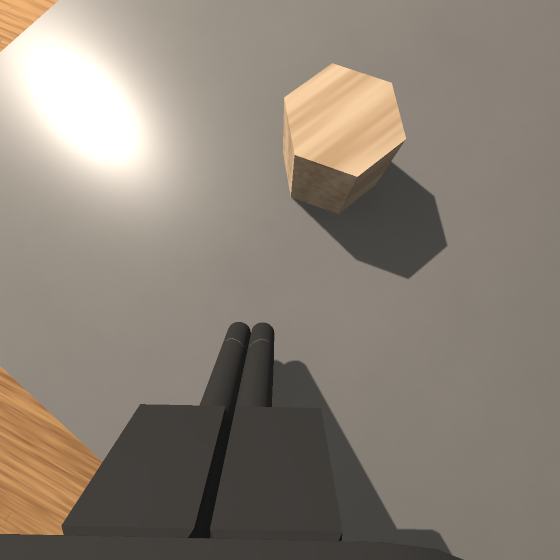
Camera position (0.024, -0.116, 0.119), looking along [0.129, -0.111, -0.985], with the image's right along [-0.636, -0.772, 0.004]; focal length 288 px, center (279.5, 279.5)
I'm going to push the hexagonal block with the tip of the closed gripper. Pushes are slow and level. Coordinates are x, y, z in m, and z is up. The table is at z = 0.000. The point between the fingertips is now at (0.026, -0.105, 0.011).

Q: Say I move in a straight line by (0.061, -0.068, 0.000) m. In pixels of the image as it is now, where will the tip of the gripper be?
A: (288, 125)

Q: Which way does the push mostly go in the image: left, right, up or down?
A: up

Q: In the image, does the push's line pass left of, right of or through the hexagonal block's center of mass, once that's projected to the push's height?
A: Left of it

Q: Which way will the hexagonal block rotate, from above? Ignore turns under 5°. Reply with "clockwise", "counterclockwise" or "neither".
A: clockwise
